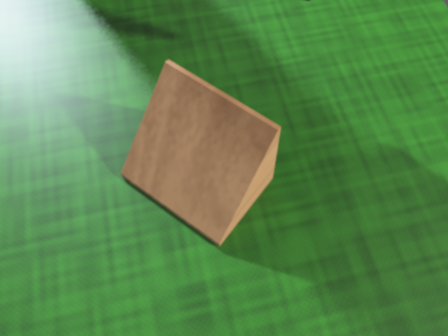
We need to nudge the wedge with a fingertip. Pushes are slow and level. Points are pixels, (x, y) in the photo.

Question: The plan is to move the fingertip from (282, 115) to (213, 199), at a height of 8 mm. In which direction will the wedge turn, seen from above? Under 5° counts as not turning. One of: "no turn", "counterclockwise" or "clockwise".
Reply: clockwise
